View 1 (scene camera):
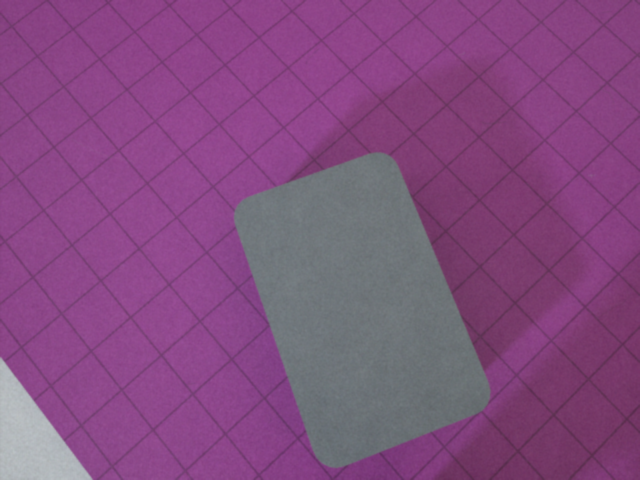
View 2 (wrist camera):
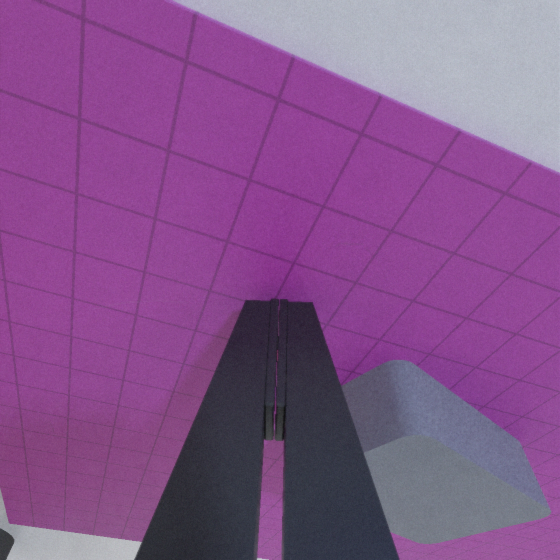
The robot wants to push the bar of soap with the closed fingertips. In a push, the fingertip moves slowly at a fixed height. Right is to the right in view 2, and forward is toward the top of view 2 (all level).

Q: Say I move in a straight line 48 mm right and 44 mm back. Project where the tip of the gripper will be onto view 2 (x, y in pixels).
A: (412, 403)

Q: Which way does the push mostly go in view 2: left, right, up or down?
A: right

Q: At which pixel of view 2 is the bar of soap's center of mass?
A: (414, 465)

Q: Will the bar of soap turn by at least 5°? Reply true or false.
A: true

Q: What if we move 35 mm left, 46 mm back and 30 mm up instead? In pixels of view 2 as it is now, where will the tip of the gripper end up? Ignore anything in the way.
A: (164, 489)

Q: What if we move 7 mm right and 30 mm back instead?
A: (299, 379)
